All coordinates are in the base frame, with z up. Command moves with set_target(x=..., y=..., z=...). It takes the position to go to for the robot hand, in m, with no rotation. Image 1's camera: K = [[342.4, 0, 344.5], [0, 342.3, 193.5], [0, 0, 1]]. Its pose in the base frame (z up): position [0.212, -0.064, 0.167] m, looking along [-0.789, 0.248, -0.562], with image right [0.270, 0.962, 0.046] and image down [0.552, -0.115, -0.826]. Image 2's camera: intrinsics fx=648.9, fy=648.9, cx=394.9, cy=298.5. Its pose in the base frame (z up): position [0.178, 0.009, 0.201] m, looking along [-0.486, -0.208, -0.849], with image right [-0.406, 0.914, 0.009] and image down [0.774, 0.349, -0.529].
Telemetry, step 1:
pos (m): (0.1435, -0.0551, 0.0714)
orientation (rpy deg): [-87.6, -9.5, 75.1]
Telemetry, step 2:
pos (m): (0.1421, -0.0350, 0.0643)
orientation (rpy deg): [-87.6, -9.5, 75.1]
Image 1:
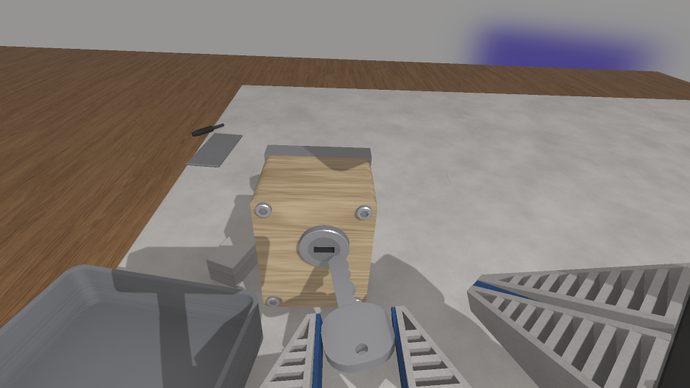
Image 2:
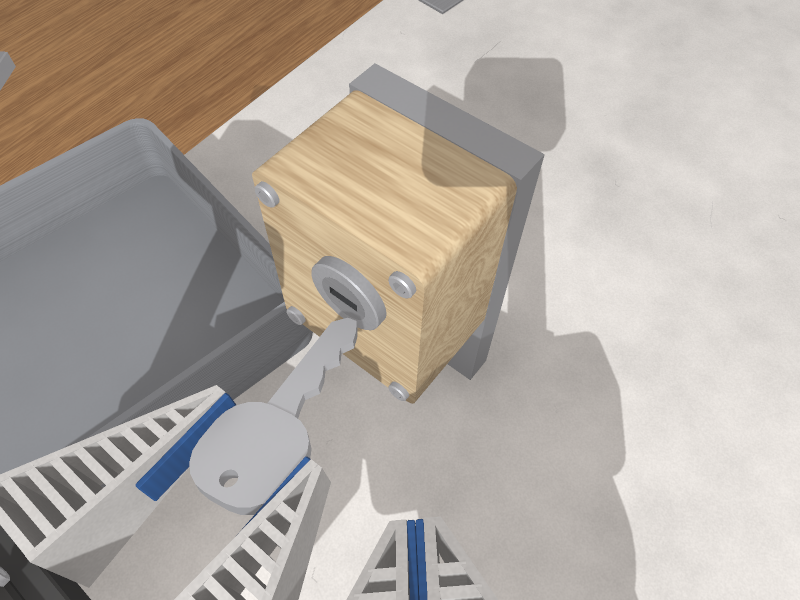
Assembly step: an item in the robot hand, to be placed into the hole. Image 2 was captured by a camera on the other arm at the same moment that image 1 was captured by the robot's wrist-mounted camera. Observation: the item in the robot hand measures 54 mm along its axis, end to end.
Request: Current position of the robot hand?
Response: (0.1421, -0.0350, 0.0643)
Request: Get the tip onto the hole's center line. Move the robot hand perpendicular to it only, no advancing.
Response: set_target(x=0.1406, y=-0.0407, z=0.0657)
